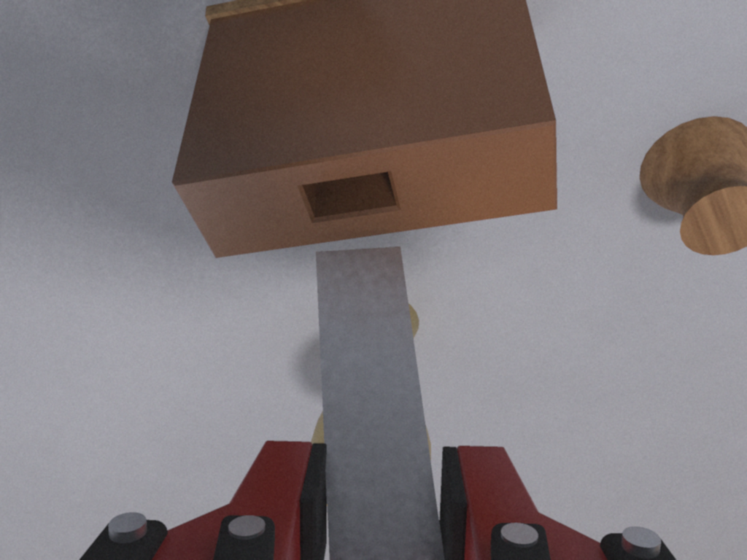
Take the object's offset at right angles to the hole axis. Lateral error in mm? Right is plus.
2 mm
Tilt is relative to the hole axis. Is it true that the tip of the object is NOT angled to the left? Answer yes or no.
no
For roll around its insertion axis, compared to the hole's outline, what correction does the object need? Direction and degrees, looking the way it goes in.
Counterclockwise 12°
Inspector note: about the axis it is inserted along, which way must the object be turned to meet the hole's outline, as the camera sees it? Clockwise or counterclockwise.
counterclockwise
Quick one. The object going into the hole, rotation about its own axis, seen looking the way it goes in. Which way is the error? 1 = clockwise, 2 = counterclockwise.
1
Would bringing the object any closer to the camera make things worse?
No
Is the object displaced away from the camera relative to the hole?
Yes
